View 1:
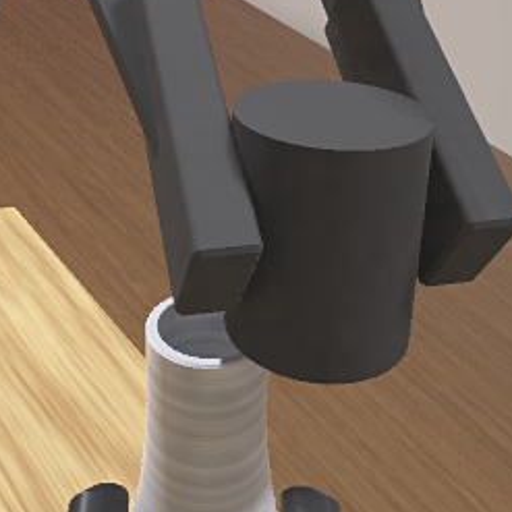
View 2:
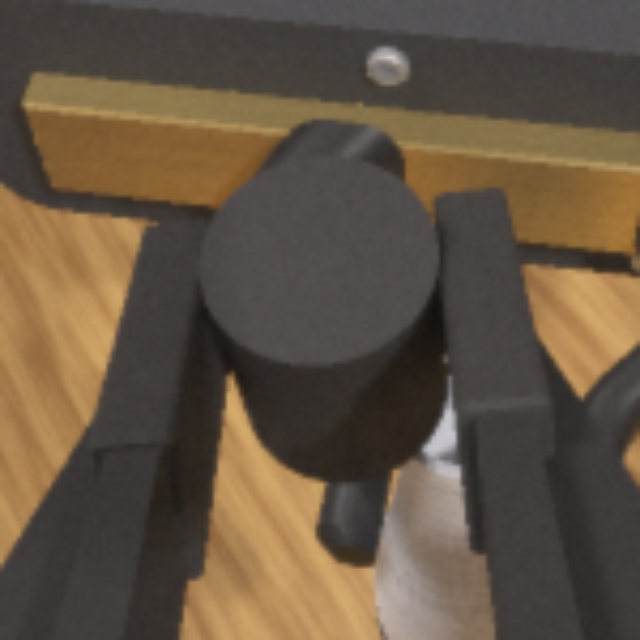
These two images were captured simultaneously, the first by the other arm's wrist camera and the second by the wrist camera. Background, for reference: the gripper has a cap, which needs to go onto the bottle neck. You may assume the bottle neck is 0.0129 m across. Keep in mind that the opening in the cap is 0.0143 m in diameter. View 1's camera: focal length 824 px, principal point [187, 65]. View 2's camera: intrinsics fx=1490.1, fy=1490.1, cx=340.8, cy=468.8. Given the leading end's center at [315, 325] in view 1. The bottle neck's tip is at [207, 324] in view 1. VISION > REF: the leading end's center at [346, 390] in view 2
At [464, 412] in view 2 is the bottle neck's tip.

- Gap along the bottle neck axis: 0 mm
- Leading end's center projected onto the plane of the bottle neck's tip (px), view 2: [346, 392]
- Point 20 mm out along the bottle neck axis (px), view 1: [210, 149]
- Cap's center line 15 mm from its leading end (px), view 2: [329, 311]
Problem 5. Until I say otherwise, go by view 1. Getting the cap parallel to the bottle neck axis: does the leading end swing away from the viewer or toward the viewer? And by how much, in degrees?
2 deg away
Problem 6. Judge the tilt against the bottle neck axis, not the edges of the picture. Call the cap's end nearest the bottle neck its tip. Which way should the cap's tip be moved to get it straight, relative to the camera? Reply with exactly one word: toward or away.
away
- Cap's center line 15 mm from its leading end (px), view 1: [325, 193]
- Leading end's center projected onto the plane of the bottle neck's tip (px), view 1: [315, 329]
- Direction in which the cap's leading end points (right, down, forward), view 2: [0.10, 0.39, 0.92]
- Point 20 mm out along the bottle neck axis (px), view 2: [464, 298]
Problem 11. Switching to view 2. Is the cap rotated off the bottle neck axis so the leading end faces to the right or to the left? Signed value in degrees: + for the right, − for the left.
1
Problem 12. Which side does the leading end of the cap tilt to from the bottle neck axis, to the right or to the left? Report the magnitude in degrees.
1 deg right
